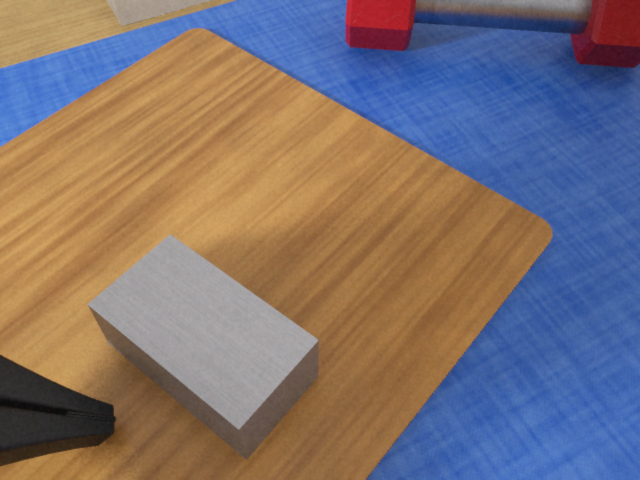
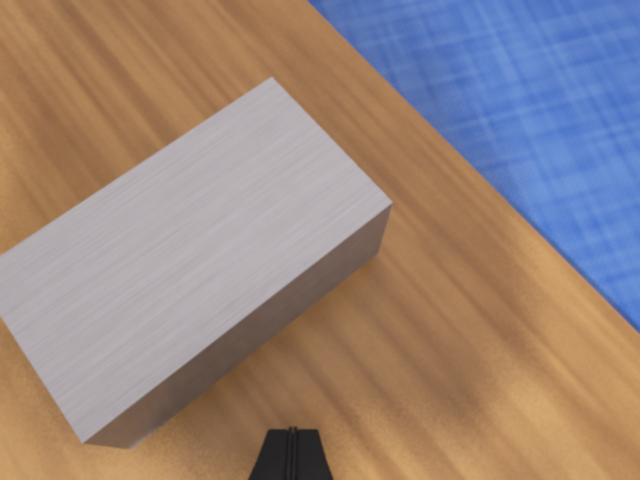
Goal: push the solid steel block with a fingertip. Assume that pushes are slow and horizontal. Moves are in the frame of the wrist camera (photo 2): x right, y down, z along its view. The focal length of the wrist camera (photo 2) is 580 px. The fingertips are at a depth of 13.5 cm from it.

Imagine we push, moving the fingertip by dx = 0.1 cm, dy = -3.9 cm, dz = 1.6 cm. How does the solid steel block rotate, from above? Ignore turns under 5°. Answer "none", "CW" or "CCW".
CCW

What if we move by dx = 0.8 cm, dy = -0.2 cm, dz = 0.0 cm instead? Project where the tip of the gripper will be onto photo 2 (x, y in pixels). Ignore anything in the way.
(327, 439)

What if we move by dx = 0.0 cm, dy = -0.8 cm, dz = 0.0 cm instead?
(293, 411)

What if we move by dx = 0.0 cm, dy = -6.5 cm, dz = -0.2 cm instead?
(293, 165)

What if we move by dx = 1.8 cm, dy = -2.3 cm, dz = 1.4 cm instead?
(367, 338)

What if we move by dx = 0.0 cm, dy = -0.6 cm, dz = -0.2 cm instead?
(293, 423)
